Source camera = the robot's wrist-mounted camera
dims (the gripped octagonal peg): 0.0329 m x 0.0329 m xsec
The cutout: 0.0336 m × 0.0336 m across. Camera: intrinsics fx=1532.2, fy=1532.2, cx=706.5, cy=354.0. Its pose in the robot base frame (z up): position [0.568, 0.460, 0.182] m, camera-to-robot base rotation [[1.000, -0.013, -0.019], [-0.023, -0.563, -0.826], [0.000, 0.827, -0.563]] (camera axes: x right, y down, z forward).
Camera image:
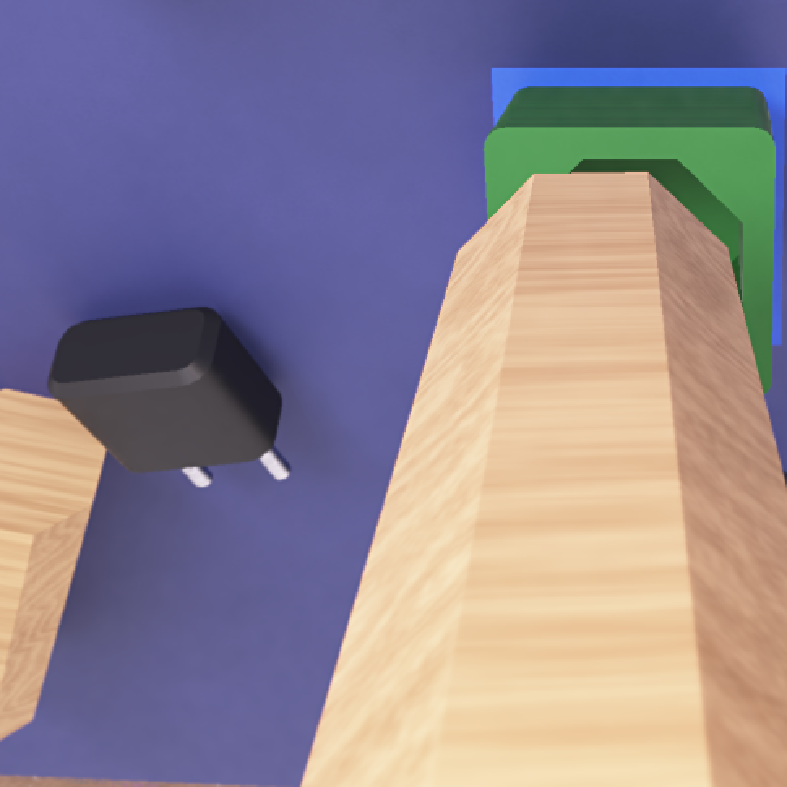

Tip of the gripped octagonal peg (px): [594, 302]
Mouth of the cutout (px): [631, 268]
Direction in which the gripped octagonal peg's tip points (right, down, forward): [-0.06, -0.37, 0.93]
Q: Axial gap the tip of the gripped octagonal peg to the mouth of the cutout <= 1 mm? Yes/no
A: No
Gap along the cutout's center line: 41.2 mm
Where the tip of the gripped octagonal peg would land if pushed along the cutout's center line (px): [613, 214]
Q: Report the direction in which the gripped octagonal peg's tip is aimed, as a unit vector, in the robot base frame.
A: [-0.07, -0.56, -0.83]
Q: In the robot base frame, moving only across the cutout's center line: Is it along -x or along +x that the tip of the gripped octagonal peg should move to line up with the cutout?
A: +x
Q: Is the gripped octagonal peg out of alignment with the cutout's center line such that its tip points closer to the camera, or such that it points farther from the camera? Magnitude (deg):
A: 0 degrees
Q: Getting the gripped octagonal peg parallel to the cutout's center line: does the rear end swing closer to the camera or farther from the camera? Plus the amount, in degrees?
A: 0 degrees
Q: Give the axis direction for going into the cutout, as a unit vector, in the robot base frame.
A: [-0.01, -0.58, -0.82]
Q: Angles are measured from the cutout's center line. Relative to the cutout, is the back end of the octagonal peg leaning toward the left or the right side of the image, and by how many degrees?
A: Toward the right side, 4 degrees
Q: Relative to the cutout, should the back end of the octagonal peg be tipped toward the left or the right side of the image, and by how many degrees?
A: Toward the left side, 4 degrees
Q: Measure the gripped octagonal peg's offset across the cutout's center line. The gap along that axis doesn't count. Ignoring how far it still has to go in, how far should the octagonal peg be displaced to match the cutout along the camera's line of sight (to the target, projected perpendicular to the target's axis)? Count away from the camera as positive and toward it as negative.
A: +7.6 mm
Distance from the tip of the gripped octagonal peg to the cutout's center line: 8.7 mm
